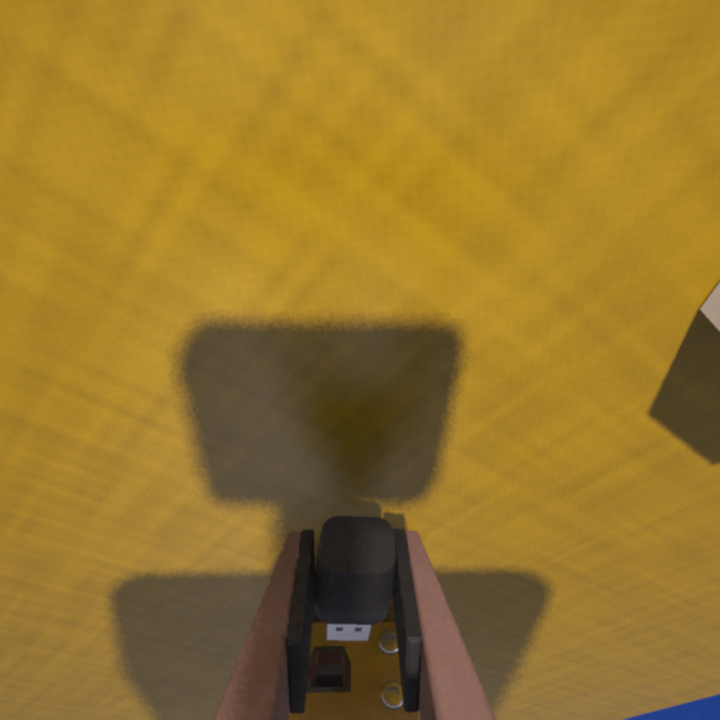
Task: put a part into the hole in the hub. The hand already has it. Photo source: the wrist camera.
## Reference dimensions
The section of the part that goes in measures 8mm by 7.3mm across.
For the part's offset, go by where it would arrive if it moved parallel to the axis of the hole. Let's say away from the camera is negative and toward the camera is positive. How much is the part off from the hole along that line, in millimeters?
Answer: +1.1 mm
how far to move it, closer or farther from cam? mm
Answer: farther, 1.1 mm
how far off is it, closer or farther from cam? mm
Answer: closer, 1.1 mm
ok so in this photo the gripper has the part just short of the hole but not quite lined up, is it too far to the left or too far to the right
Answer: too far to the right
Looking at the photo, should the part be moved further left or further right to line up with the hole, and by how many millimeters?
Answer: Further left, 4.6 mm
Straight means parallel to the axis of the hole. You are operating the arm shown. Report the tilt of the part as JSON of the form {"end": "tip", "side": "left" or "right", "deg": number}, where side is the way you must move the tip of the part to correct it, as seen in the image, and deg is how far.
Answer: {"end": "tip", "side": "right", "deg": 4}
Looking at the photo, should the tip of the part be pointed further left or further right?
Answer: It should be pointed further right.
